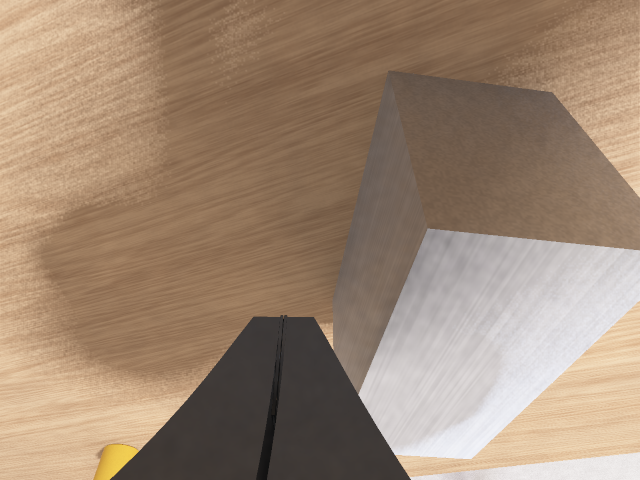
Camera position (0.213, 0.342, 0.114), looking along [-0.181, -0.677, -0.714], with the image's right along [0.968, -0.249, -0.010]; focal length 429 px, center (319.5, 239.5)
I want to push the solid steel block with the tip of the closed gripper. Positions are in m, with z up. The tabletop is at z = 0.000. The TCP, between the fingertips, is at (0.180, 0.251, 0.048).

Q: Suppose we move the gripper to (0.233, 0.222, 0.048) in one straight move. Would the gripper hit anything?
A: Yes
